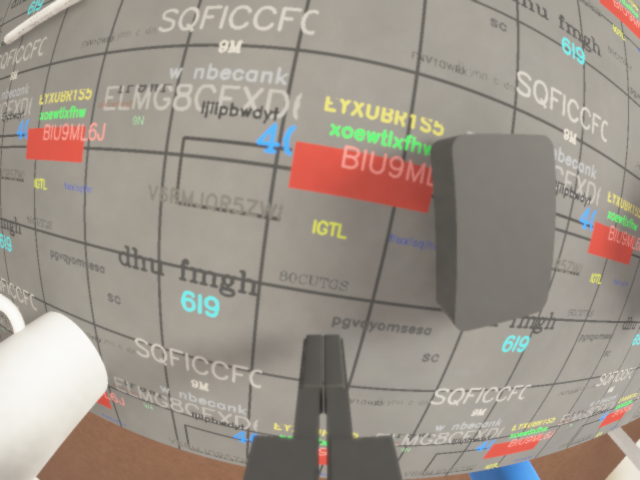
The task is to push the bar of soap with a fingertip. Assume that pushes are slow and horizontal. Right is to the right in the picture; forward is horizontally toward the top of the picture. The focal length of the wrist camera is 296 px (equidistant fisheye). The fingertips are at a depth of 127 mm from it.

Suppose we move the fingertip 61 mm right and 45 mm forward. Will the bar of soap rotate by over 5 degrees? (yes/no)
no

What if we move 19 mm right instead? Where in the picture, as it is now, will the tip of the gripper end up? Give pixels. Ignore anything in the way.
[365, 347]

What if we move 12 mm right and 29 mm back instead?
[346, 393]
